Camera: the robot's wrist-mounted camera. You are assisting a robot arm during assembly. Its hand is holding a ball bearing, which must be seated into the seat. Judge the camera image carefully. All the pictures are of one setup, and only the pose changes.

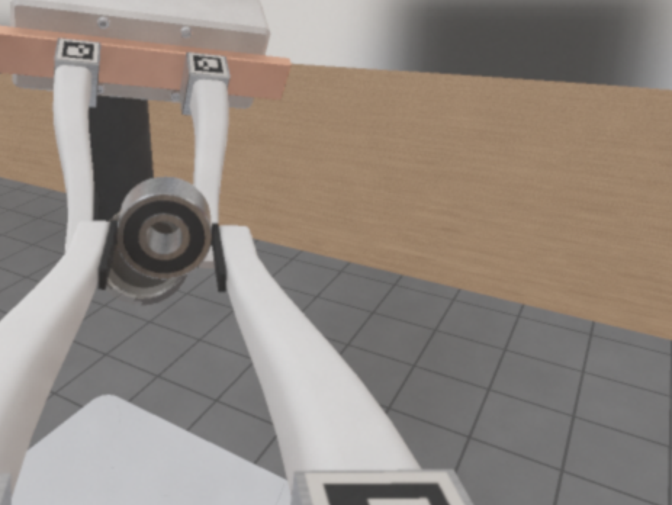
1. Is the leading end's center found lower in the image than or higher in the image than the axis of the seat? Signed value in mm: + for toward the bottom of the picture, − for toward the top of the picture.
-13.9
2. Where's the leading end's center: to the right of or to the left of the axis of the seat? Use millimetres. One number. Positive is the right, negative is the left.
8.1
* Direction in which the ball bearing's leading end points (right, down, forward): [-0.06, -0.36, 0.93]

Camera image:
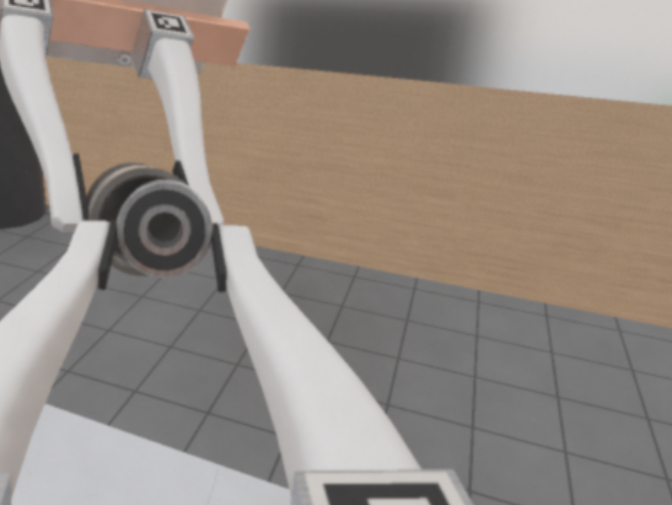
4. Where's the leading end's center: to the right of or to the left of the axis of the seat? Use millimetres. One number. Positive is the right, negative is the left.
3.9
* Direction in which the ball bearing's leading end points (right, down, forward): [-0.10, -0.05, 0.99]

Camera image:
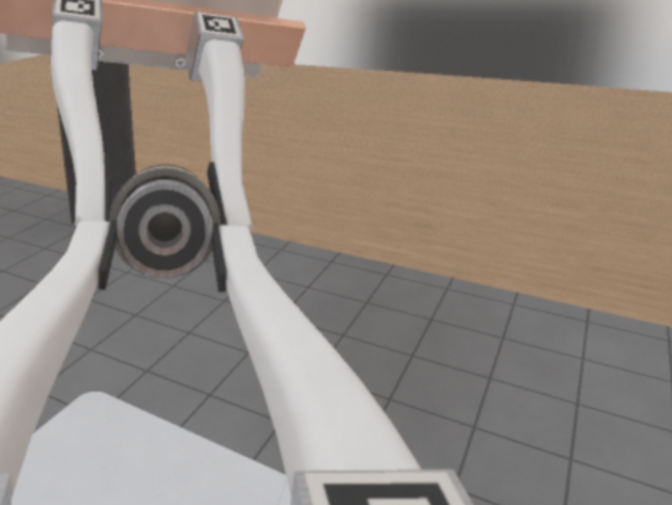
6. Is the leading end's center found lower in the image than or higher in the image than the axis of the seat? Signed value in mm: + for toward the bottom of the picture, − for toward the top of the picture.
0.0
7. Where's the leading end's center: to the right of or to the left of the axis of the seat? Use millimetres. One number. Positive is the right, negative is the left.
0.0
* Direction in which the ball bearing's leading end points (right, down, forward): [-0.10, -0.05, 0.99]
